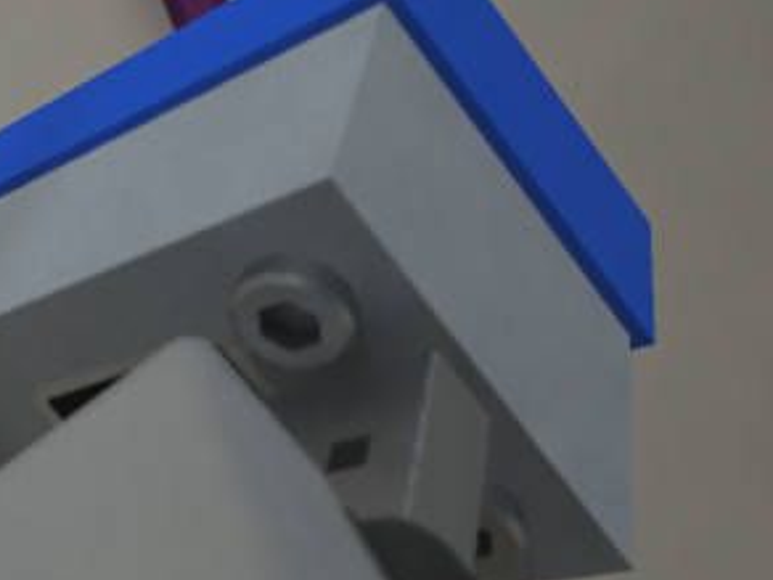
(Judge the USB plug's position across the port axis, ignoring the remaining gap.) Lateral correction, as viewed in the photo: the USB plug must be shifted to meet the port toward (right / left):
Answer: Left
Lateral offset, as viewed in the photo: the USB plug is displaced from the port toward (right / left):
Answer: Right
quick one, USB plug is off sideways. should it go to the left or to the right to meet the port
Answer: to the left
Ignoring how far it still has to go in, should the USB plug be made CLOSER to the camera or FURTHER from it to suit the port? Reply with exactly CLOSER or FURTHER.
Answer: FURTHER
